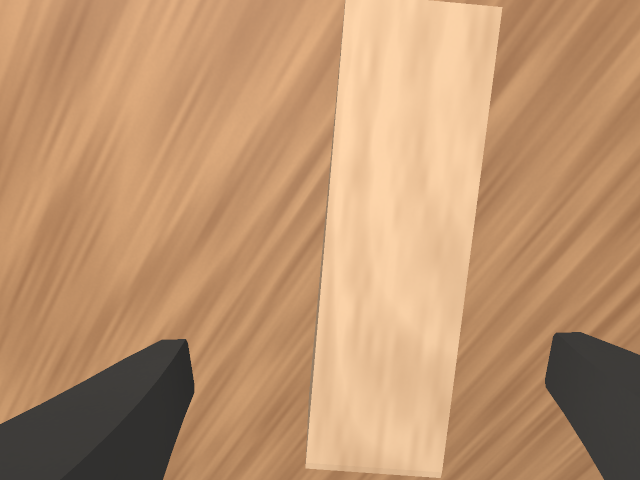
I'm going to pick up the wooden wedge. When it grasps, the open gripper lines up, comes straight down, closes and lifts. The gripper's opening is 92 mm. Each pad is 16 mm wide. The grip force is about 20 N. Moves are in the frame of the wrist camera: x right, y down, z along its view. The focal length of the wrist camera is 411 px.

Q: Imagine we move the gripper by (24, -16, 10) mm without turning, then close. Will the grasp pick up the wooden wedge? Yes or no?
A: Yes

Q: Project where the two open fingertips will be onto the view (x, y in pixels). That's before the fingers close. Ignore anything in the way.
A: (285, 295) and (612, 289)

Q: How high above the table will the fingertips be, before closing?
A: 5 mm
